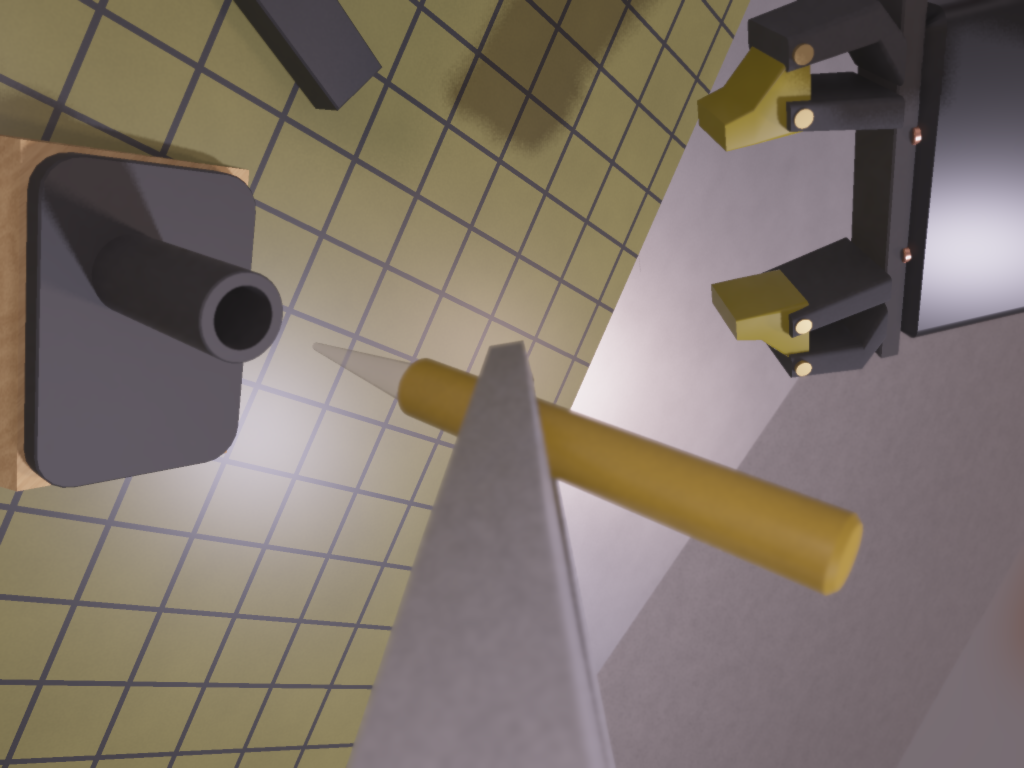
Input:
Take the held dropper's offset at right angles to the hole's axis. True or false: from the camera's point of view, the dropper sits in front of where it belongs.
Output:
True

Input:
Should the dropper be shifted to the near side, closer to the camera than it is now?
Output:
No
